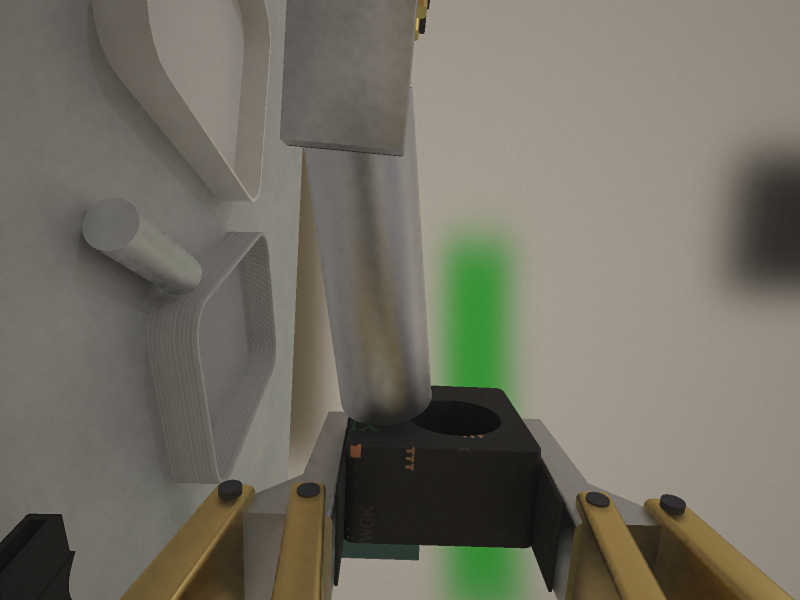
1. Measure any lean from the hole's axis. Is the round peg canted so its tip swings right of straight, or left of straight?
Right
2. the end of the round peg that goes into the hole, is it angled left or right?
right
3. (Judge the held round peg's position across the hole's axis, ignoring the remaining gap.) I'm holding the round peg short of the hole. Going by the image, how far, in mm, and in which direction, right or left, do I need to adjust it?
17.9 mm, right
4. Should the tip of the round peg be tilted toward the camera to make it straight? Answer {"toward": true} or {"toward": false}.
{"toward": true}
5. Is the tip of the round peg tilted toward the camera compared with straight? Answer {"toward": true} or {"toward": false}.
{"toward": false}
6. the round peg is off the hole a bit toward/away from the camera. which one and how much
toward, 1.5 mm
